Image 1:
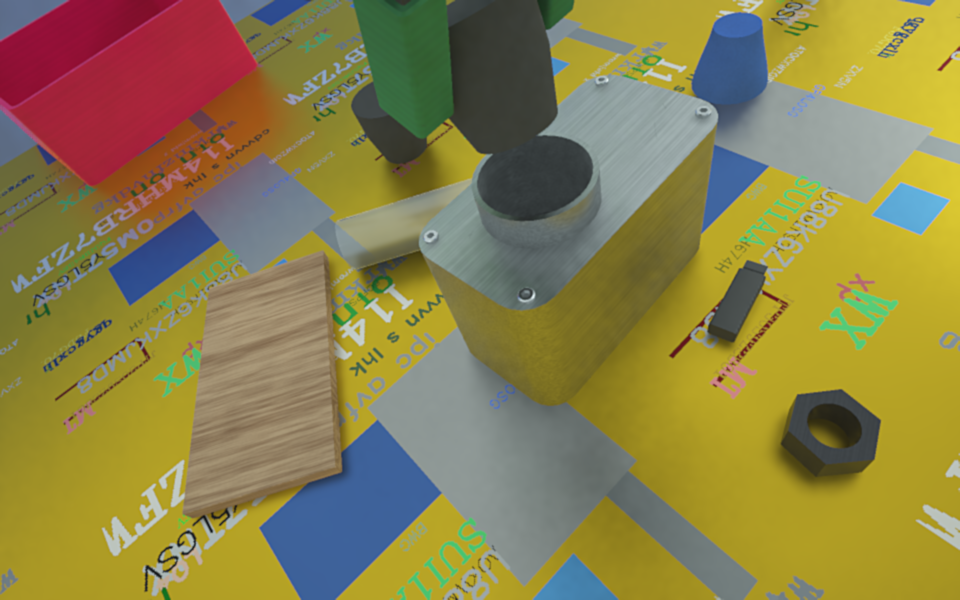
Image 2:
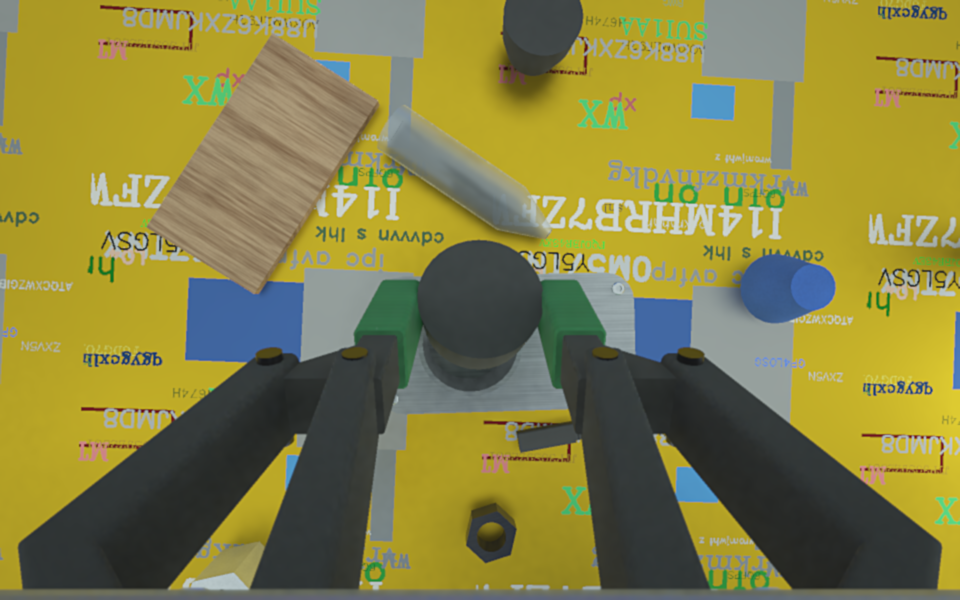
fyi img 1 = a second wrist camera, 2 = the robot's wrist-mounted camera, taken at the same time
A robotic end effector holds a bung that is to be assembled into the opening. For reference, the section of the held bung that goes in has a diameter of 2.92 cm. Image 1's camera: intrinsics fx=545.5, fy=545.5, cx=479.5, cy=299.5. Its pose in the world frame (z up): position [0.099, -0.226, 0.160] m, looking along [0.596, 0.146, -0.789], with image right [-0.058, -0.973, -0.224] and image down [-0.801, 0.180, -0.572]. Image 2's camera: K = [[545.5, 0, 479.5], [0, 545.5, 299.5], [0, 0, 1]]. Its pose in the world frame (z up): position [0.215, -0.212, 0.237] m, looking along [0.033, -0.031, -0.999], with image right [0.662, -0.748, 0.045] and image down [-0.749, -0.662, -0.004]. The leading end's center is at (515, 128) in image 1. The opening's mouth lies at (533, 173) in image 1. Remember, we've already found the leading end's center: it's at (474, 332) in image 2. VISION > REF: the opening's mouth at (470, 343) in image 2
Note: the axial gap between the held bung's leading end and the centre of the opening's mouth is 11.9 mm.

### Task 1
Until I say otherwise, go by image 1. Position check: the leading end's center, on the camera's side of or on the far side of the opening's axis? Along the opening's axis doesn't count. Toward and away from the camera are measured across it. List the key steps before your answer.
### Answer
Leading end at (515, 128), opening at (533, 173)
Gap along the axis ≈ 11.9 mm
Pushed straight in, it lands at (523, 166)
Its miss has a component of 9.8 px away from the camera
Scale that way ≈ 2.56 px/mm
Offset = 9.8 / 2.56 = 3.8 mm
Answer: far side
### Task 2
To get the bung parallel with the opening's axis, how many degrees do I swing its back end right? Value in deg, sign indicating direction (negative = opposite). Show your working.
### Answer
Leading end at (515, 128)
20 mm back along its center line: (480, 49)
If it were straight, that would be at (499, 53)
The difference has a component of 18.6 px left
At about 4.56 px/mm, that's 18.6 / 4.56 = 4.1 mm
Its back end leans asin(4.1 / 20) = 12° that way, so its leading end points right
Answer: 12
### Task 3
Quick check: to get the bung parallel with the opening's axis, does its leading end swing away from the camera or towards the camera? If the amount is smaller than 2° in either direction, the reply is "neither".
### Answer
away
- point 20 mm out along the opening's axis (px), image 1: (521, 107)
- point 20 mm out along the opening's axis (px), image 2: (472, 349)
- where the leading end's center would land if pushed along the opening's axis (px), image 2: (473, 330)
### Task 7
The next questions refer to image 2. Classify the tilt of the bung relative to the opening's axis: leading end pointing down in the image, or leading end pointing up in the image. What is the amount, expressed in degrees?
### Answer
down, 20°
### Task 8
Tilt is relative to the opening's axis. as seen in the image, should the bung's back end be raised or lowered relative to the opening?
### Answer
it should be lowered.
